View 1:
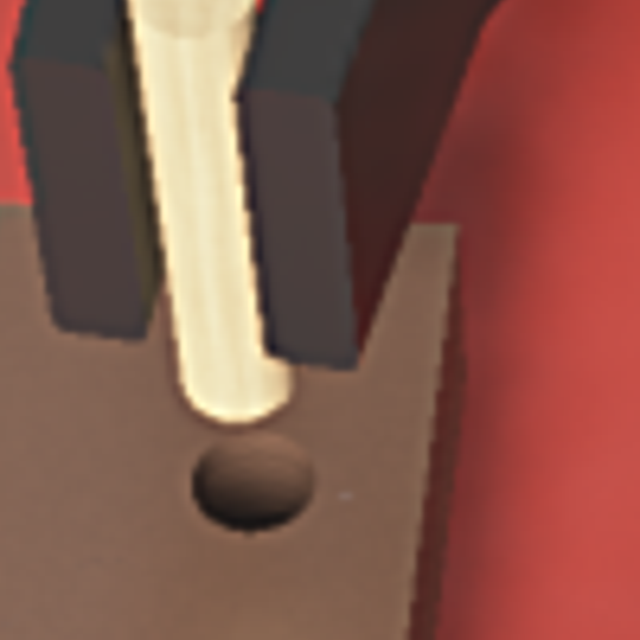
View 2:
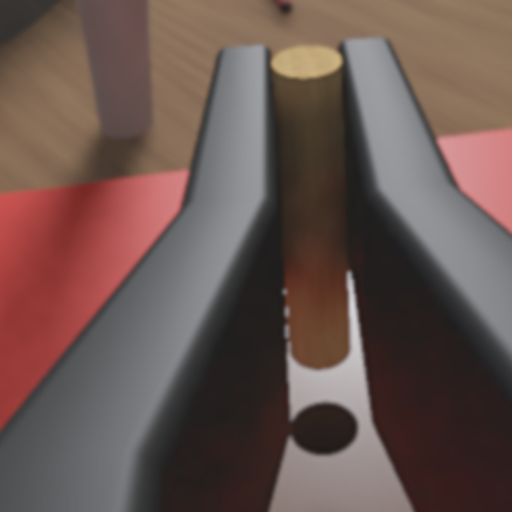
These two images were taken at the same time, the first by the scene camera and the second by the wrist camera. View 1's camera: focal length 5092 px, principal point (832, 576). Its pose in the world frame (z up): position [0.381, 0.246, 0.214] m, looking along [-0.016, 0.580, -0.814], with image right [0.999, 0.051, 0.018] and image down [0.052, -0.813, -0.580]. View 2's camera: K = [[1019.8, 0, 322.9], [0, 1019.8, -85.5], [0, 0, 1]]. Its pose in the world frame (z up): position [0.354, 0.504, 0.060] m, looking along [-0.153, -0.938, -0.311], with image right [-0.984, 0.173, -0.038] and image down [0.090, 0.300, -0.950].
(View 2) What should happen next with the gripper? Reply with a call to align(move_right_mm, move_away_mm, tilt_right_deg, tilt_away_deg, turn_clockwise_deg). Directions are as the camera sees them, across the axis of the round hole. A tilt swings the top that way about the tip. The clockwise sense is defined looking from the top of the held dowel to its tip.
align(0.0, 0.0, 0, 0, 0)
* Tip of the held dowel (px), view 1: (240, 374)
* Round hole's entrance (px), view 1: (253, 482)
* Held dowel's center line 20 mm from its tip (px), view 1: (211, 143)
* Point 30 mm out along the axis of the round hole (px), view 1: (211, 145)
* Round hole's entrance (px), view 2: (324, 427)
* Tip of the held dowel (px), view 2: (320, 347)
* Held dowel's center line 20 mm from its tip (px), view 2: (312, 175)
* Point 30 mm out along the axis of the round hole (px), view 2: (312, 177)
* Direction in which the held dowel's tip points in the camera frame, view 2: [0.04, 0.95, 0.31]
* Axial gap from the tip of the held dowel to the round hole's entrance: 10 mm
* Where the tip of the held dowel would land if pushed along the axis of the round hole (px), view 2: (324, 427)
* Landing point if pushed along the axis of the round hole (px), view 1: (253, 482)
